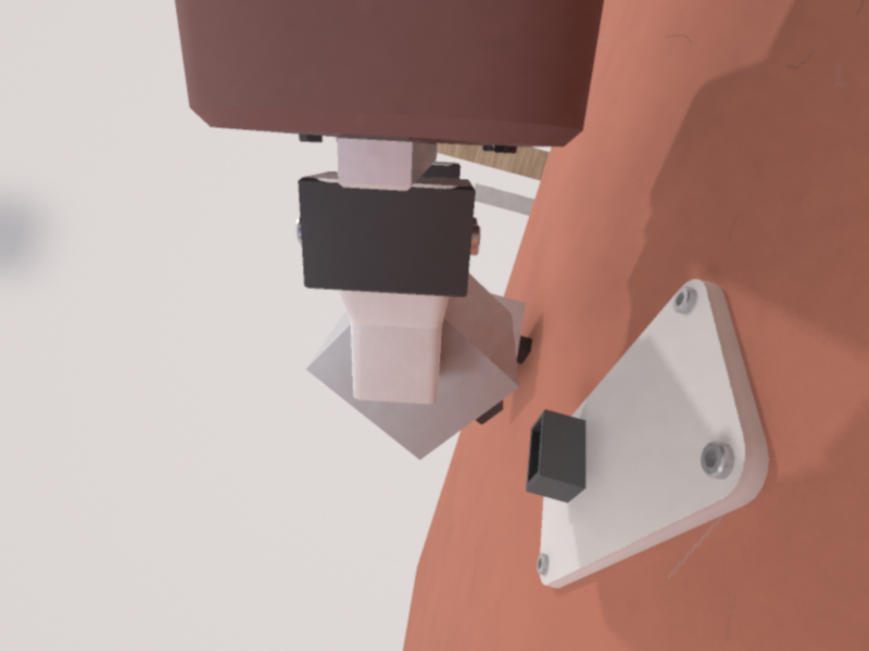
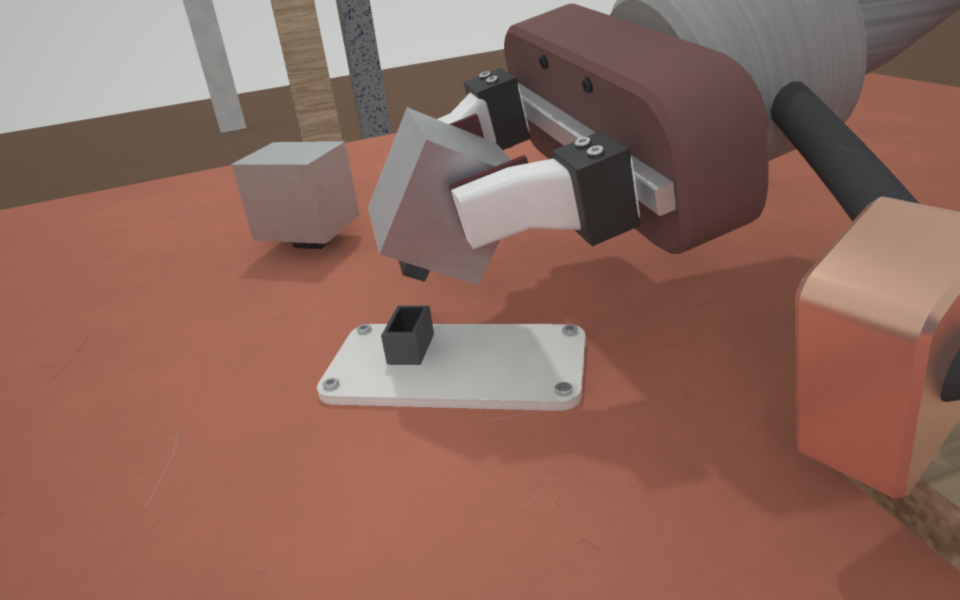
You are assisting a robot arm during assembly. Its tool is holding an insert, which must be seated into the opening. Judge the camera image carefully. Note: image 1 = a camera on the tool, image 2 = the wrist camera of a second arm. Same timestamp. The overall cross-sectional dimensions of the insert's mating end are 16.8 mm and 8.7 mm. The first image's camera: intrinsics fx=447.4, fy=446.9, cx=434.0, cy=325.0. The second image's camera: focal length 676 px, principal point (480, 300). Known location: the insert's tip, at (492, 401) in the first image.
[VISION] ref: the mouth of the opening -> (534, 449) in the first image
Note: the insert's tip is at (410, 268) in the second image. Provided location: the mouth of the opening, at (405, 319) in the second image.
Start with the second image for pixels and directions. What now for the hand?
Swing the insert's rear end 30° to the left, pivoting on its tip. Twist it 23° clockwise, as seen from its rear end. Shift the insert 4.7 mm to the left and 10.7 mm nearer to the camera. Then slide it straight in.
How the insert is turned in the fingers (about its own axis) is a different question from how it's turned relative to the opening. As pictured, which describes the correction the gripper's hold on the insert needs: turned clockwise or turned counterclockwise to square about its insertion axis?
It needs to be turned counterclockwise.
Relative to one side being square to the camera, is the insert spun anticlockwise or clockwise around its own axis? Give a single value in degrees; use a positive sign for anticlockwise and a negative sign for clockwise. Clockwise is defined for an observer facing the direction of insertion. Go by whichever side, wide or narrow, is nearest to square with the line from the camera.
17
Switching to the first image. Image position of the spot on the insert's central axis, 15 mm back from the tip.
(458, 370)
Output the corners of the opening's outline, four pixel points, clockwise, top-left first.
(541, 416), (538, 471), (527, 483), (531, 430)
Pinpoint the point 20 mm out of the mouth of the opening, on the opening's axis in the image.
(468, 430)
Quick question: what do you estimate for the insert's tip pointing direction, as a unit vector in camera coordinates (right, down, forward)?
[0.72, 0.65, 0.24]
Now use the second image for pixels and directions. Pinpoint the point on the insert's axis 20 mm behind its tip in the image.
(431, 220)
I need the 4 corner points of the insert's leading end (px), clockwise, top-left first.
(396, 256), (417, 262), (424, 281), (402, 275)
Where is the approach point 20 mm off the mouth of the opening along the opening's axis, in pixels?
(396, 269)
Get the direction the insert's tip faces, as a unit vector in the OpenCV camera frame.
[-0.41, 0.84, 0.36]
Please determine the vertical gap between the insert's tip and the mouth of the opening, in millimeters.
14.5 mm
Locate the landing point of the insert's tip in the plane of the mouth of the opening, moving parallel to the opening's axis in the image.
(416, 303)
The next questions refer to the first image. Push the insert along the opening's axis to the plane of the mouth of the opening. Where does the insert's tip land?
(538, 413)
